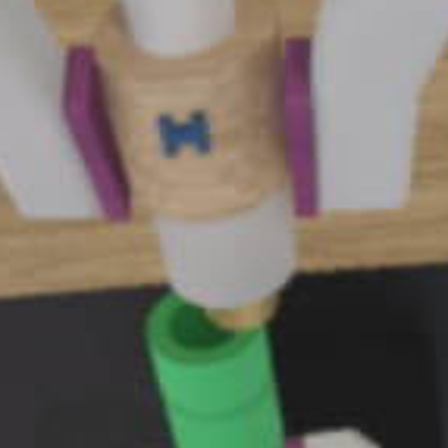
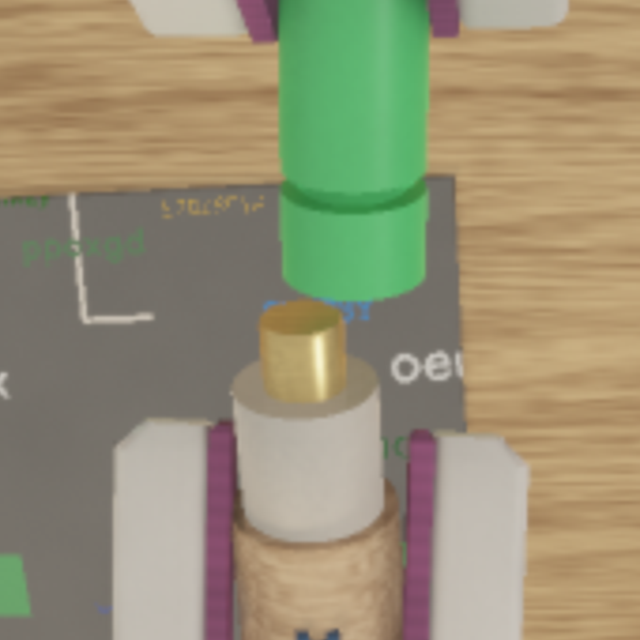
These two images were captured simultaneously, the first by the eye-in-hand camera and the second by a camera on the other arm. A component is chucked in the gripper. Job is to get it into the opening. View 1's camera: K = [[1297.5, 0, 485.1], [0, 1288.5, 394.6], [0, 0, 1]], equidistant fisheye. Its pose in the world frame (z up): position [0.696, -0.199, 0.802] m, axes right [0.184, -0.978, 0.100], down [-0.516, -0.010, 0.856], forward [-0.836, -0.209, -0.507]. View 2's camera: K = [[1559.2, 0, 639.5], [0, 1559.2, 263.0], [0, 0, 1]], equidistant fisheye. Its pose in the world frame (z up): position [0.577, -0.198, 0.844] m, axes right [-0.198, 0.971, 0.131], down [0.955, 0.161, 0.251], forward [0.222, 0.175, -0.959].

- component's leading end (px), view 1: x=242, y=305
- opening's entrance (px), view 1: x=204, y=322
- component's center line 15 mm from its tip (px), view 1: x=212, y=166
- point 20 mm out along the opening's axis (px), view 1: x=167, y=139
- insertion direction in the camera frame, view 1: [-0.01, 0.64, 0.77]
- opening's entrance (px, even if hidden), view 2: x=353, y=270
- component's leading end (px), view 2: x=300, y=317
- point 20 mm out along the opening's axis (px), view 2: x=358, y=516
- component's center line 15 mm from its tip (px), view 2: x=313, y=502
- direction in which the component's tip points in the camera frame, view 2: [0.04, -0.91, -0.40]
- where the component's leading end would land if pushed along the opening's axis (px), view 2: x=299, y=277
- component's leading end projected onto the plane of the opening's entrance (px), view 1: x=246, y=330
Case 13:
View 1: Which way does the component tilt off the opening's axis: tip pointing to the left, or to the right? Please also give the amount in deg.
right, 2°
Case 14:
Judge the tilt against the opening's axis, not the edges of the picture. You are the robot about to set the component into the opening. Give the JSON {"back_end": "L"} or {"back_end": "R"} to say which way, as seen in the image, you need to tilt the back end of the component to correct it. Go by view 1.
{"back_end": "R"}
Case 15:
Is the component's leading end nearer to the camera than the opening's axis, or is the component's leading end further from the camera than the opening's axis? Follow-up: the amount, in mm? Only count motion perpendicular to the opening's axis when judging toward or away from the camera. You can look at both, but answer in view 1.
nearer, 2 mm
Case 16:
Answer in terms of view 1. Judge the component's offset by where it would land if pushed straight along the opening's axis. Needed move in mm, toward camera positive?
-2 mm
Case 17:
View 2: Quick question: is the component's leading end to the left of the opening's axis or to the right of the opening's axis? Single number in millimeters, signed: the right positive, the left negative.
-4
